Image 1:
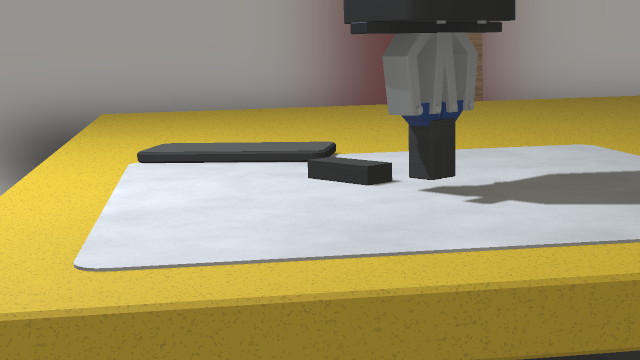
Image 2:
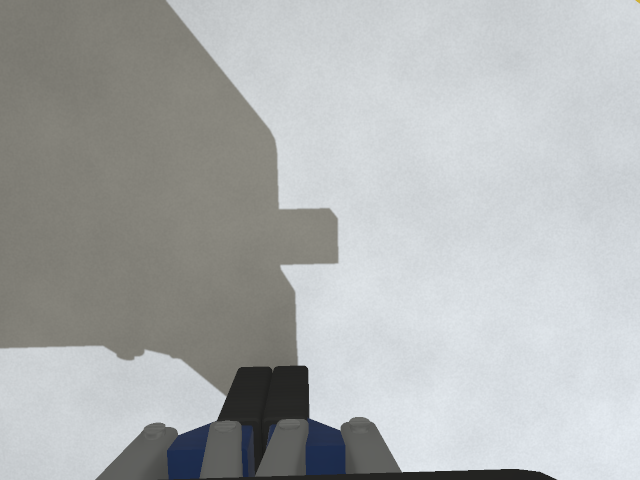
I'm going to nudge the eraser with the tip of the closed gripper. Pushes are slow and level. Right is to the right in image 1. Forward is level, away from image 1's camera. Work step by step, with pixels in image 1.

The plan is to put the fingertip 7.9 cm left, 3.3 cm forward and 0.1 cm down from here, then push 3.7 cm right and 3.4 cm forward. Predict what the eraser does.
Center of mass: (349, 170)
Path: (294, 174) to (354, 165)
Looking along the push, its line passes 1.0 cm left of the center of mass.
Pushing on the left turns it clockwise.
Answer: It slides, and turns clockwise by about 55° (seen from above).
